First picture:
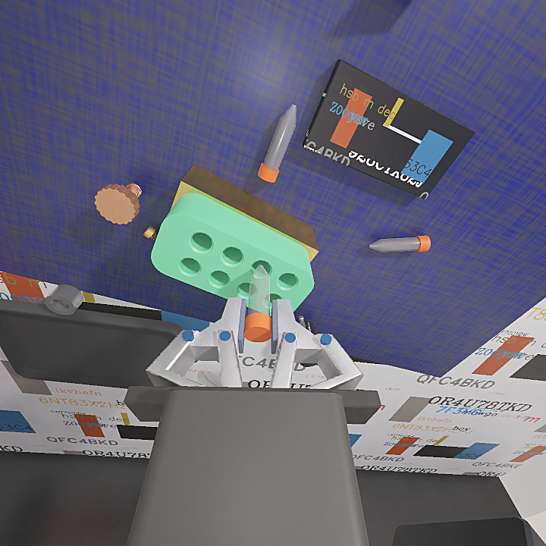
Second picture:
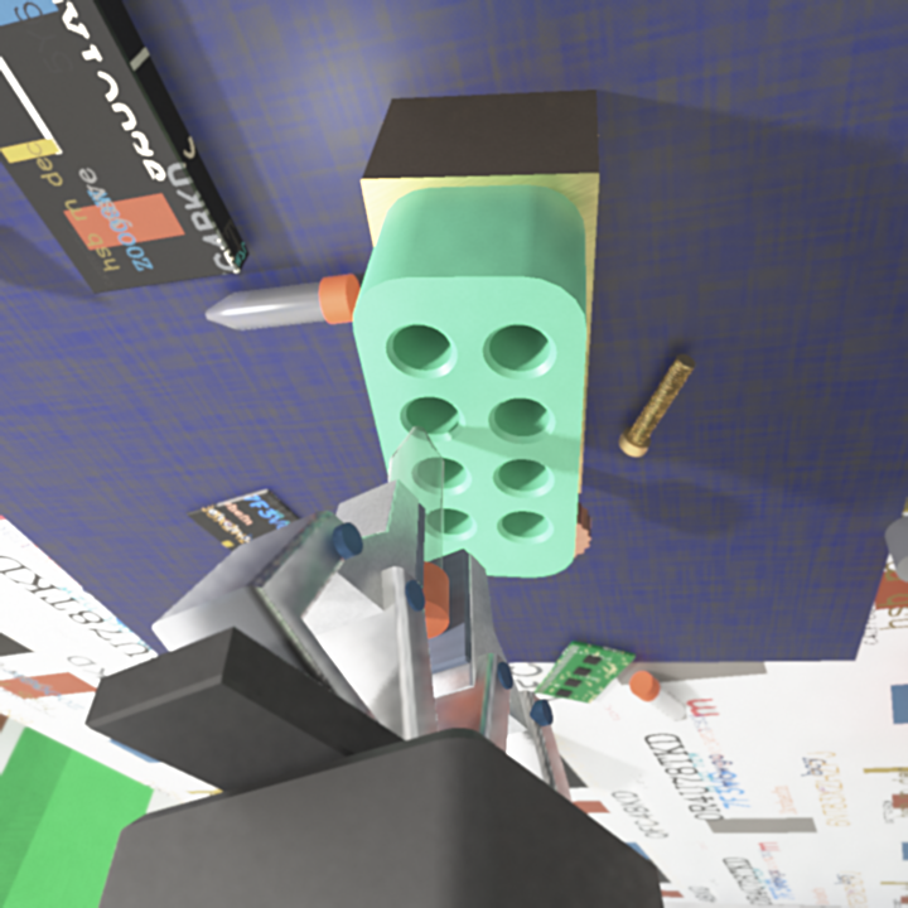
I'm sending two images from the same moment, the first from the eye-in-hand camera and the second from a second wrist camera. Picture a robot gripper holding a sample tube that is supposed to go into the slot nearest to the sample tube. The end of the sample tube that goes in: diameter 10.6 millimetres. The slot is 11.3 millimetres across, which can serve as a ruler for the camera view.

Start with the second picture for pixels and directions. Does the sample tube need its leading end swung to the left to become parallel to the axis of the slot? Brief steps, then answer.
Leading end at (418, 430)
10 mm back along its center line: (416, 465)
If it were straight, that would be at (411, 467)
The difference has a component of 5.1 px to the right
At about 5.08 px/mm, that's 5.1 / 5.08 = 1.0 mm
Its tail end leans asin(1.0 / 10) = 6° that way, so its leading end points to the left
Final answer: No

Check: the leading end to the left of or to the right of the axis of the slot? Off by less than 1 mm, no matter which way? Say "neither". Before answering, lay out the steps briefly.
Leading end at (418, 430), slot at (432, 420)
Gap along the axis ≈ 1.3 mm
Pushed straight in, it lands at (419, 425)
Its miss has a component of 11.7 px to the left
Scale that way ≈ 4.86 px/mm
Offset = 11.7 / 4.86 = 2.4 mm
Final answer: Left

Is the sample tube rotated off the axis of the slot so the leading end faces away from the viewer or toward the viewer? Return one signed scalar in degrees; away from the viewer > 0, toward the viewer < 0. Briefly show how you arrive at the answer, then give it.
If it were straight, the sample tube would be seen about 48° from end-on
It's seen about 43° from end-on
Its tail end leans 48 - 43 = 5° toward the viewer, so its leading end points away from the viewer
Final answer: 5

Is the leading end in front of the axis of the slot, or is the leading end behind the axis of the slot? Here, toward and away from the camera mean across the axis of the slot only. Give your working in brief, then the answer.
The second picture: leading end at (418, 430), slot at (432, 420)
The first picture: leading end at (260, 266), slot at (260, 269)
Let g be the gap along the axis, d the offset away from the second picture's camera, and s the offset to the right in the second picture
s ≈ -2.4 mm
In the second picture it looks 2.6 mm out along the axis: 0.73 g + 0.68 d + 0.01 s = 2.6
In the first picture it looks -2.0 mm out along the axis: 0.58 g - 0.53 d + 0.62 s = -2.0
Solving: g = 1.3 mm, d = 2.4 mm
Final answer: Behind
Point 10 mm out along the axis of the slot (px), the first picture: (260, 280)
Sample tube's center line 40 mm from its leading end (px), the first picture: (258, 325)
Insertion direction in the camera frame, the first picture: [-0.01, -0.60, 0.80]
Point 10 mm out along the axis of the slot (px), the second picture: (425, 456)
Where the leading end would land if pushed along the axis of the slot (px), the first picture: (260, 265)

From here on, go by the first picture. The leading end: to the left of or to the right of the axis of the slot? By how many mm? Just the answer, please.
Left, 0.3 mm

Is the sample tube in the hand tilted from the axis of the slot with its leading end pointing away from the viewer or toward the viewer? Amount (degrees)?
Toward, 8 degrees

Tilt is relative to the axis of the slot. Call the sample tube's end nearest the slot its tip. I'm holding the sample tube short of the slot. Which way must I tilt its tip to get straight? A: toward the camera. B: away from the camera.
B
